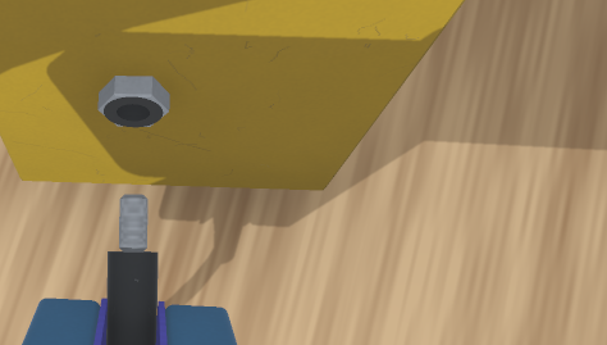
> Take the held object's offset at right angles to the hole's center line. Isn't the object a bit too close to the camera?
No
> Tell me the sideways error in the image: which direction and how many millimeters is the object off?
Right, 1 mm
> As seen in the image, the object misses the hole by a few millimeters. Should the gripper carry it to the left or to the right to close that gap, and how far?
To the left, 1 mm
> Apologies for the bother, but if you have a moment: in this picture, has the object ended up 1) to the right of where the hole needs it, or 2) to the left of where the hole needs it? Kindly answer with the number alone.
1
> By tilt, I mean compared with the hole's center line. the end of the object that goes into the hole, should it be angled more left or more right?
right
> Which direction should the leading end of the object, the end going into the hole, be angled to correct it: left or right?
right
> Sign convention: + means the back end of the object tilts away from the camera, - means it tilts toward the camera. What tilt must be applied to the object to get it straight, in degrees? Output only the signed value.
-18
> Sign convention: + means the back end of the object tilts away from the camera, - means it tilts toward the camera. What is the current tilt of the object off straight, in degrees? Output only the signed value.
+18
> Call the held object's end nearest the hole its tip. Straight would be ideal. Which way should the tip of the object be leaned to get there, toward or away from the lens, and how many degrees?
Away from the lens, 18°
